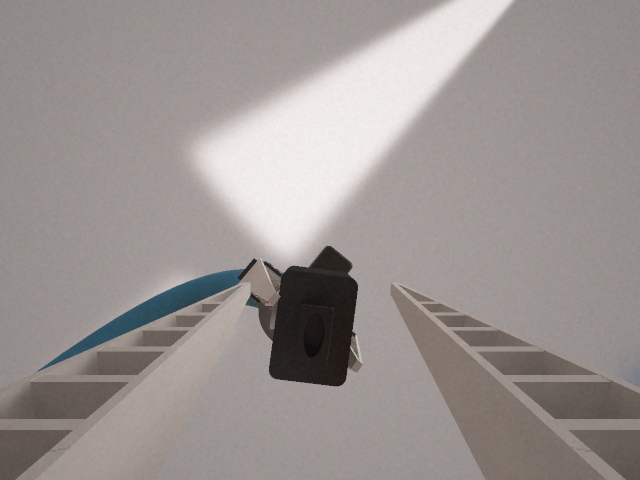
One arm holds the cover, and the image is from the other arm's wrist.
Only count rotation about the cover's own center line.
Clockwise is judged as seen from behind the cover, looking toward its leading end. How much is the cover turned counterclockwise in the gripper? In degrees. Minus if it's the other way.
-31
